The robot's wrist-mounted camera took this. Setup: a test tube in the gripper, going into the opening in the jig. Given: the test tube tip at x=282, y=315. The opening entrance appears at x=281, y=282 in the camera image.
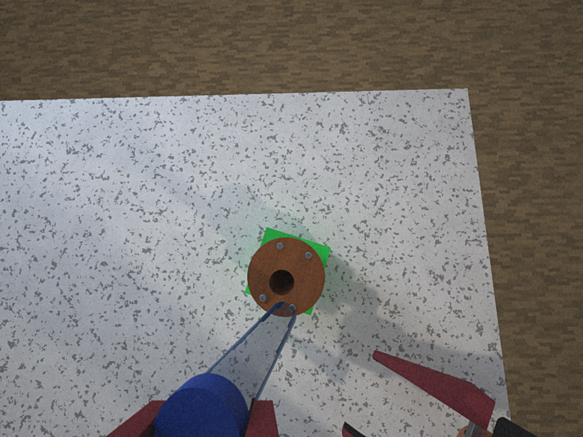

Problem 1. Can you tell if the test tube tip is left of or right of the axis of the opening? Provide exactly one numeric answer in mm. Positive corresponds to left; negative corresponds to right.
-2.7
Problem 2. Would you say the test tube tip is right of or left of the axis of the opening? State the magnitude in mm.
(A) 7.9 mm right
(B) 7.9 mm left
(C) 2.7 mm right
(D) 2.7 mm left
C
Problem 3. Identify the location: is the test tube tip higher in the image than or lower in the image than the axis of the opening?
lower
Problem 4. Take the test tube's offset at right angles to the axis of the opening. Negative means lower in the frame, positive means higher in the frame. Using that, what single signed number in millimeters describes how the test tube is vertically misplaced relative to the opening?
-21.8 mm
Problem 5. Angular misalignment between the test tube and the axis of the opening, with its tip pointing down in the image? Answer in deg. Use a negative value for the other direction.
0
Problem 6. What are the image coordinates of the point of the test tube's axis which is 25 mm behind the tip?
x=275, y=326
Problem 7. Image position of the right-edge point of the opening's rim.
x=294, y=282
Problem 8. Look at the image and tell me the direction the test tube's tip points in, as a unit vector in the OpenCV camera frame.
[0.16, 0.14, 0.98]
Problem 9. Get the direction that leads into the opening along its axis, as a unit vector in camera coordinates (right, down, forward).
[0.02, 0.13, 0.99]
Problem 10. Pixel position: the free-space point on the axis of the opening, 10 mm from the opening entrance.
x=280, y=284
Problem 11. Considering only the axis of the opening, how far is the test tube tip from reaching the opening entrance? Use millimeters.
Can't tell exactly when looking along the axis: about 8 to 30 mm. A side view would help.
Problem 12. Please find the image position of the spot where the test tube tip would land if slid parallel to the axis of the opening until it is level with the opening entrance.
x=284, y=307
